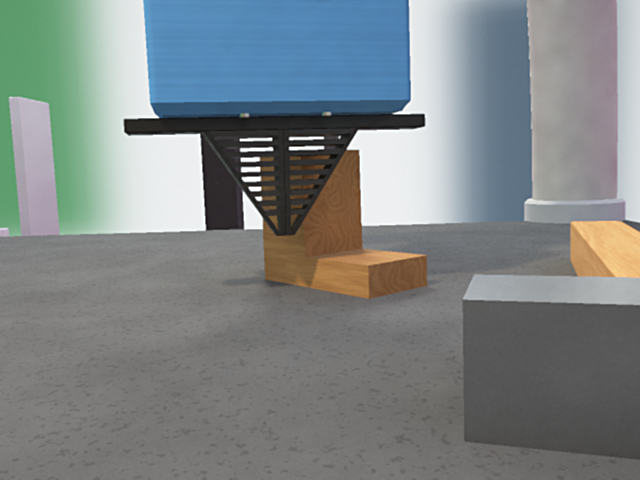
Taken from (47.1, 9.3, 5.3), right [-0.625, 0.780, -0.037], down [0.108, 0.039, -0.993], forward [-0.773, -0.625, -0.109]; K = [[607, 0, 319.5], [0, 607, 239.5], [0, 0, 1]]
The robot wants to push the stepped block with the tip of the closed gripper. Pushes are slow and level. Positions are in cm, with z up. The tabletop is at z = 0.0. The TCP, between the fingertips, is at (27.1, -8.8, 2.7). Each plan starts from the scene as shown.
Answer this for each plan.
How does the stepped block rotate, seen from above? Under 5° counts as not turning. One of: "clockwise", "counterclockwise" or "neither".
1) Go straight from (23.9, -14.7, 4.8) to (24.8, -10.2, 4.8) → counterclockwise
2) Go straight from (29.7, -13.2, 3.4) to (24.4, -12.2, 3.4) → clockwise
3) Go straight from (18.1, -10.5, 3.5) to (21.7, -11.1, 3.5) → counterclockwise
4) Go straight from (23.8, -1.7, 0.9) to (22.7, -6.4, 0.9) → counterclockwise
